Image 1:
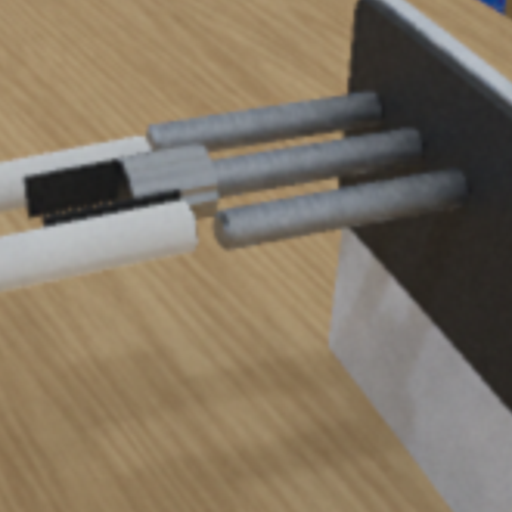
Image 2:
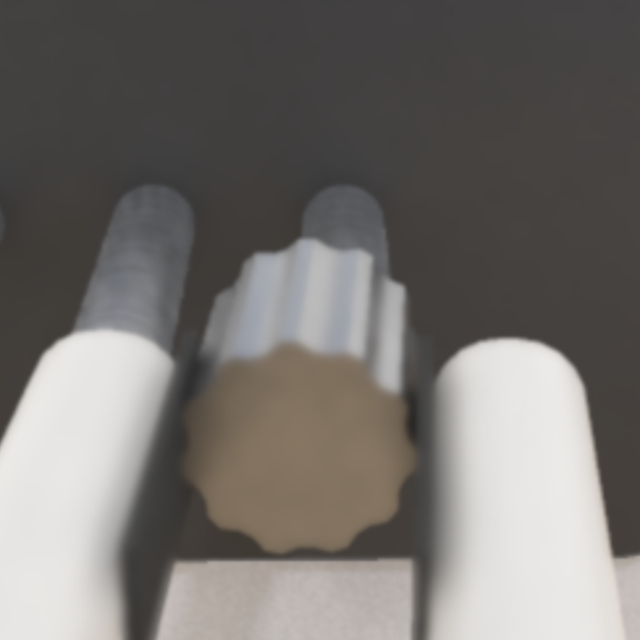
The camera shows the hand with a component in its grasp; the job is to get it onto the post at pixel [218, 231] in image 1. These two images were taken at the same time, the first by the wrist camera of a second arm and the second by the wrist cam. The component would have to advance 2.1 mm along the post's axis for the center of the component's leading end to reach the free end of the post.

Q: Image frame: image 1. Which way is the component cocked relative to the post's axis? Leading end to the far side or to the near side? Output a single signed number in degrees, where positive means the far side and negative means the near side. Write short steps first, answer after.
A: Leading end at (206, 180)
10 mm back along its center line: (160, 189)
If it were straight, that would be at (161, 188)
The difference has a component of 1.3 px to the far side
At about 1.56 px/mm, that's 1.3 / 1.56 = 0.8 mm
Its rear end leans asin(0.8 / 10) = 5° that way, so its leading end points to the near side
Final answer: -5

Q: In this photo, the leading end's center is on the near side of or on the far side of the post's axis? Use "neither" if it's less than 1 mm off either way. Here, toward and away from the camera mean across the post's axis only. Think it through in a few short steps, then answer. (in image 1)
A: Image 1: leading end at (206, 180), post at (218, 231)
Image 2: leading end at (314, 337), post at (353, 463)
Let g be the gap along the axis, d the offset away from image 1's camera, and s the offset downward in image 1
s ≈ -11.0 mm
In image 1 it looks 0.6 mm out along the axis: 0.93 g + 0.35 d + 0.01 s = 0.6
In image 2 it looks -2.5 mm across the axis (right is positive): -0.86 d + 0.51 s = -2.5
Solving: g = 2.1 mm, d = -3.6 mm
Final answer: near side

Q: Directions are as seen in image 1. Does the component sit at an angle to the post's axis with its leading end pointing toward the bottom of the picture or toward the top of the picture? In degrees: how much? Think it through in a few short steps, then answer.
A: Leading end at (206, 180)
10 mm back along its center line: (160, 189)
If it were straight, that would be at (161, 188)
The difference has a component of 0.7 px toward the bottom of the picture
At about 4.85 px/mm, that's 0.7 / 4.85 = 0.1 mm
Its rear end leans asin(0.1 / 10) = 1° that way, so its leading end points toward the top of the picture
Final answer: 1° up
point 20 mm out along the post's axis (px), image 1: (130, 248)
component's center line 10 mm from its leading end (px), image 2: (305, 398)
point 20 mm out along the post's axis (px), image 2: (359, 592)
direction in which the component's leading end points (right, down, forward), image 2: [0.02, -0.33, 0.94]
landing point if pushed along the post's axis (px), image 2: (314, 327)
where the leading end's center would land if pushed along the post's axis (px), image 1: (215, 178)

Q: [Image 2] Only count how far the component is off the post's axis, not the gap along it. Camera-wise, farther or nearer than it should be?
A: Nearer

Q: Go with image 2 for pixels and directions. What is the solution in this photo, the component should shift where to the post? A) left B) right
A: B

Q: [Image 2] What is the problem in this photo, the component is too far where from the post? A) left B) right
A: A
